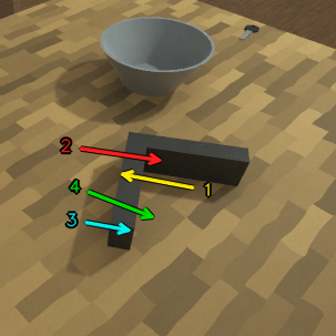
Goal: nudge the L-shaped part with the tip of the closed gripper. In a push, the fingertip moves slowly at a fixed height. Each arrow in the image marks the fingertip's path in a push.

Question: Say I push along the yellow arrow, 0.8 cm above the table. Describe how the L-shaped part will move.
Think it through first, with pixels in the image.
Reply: The push goes from (192, 187) to (122, 174).
In the image, it goes mostly left.
The center of mass is at (158, 174). Projected to the push's height, it's at (157, 180).
The push's line passes through the center of mass.
Pushing left, through the center of mass, slides it with almost no turn.
Answer: It slides along with almost no turn.
